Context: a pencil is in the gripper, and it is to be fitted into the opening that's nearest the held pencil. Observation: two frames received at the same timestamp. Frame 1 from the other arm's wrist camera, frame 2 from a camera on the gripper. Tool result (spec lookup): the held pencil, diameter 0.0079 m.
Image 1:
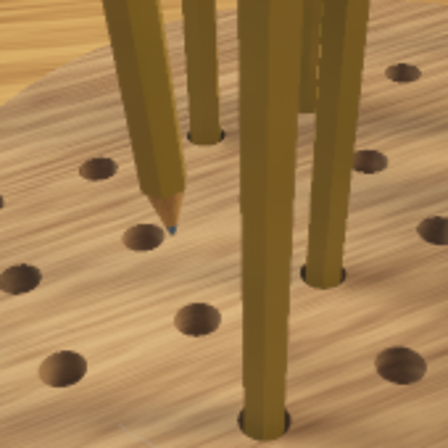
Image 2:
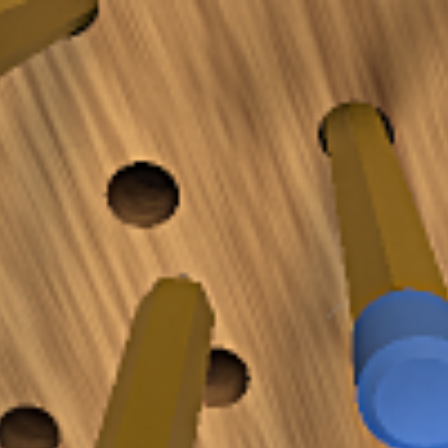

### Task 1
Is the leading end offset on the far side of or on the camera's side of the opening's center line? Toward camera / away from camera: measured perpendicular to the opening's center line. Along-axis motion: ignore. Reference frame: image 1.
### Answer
camera's side
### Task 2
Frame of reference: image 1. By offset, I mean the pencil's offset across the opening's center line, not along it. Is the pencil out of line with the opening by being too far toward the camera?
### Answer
Yes
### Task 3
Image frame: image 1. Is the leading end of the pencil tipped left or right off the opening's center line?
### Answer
right
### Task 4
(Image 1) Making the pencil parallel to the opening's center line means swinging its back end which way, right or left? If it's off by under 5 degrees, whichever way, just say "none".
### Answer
none
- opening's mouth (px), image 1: (197, 319)
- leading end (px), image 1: (172, 234)
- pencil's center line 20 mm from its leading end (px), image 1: (153, 126)
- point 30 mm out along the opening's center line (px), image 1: (188, 190)
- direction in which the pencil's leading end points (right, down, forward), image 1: [0.13, 0.63, 0.77]
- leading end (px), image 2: (184, 276)
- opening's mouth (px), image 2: (143, 195)
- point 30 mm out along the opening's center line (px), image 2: (114, 255)
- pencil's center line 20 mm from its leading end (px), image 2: (168, 346)
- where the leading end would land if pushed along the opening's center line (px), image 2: (199, 219)
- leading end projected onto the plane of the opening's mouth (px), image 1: (183, 347)
